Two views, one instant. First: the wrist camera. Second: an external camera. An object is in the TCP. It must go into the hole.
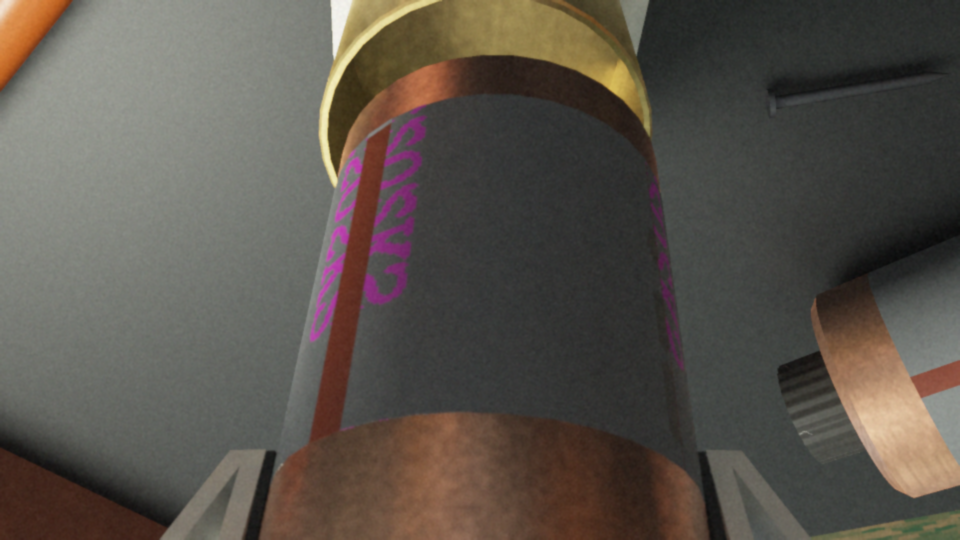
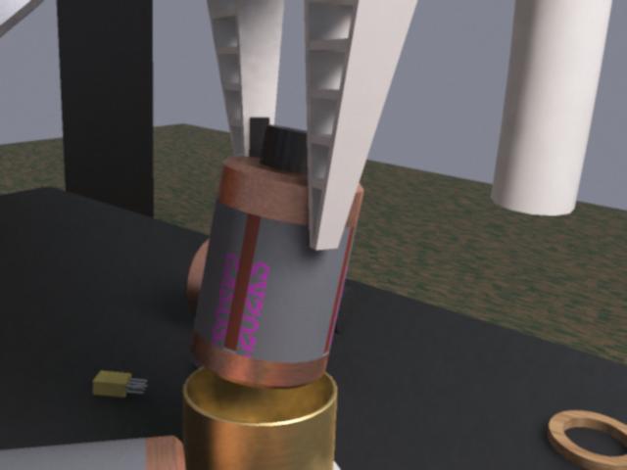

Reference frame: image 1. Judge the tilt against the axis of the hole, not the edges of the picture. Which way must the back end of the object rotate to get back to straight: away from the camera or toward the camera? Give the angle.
Toward the camera, 9°

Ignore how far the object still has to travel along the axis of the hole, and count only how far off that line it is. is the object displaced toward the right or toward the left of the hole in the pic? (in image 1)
toward the right

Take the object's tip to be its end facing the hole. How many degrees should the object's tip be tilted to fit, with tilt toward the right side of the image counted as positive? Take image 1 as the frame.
-2°
